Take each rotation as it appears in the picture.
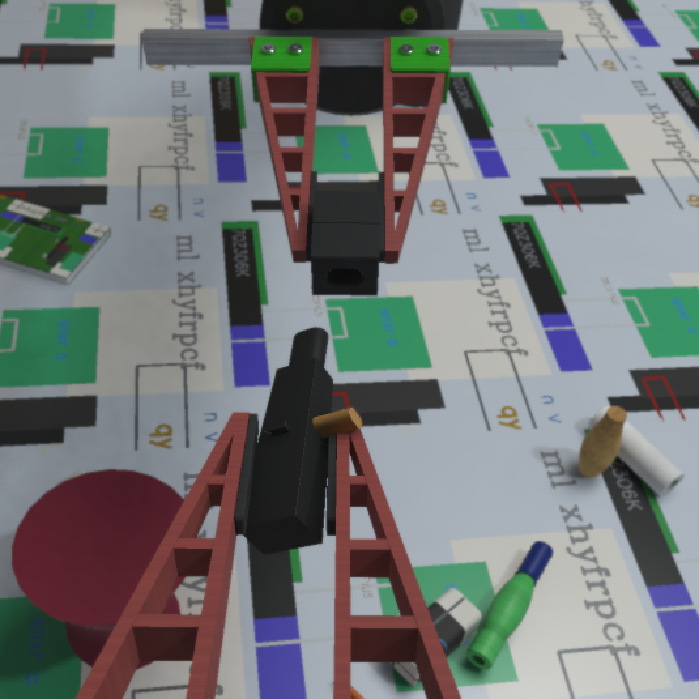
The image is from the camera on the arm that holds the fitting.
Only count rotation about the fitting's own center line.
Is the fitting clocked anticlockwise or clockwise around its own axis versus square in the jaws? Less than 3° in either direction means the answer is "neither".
anticlockwise

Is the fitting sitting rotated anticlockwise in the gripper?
yes
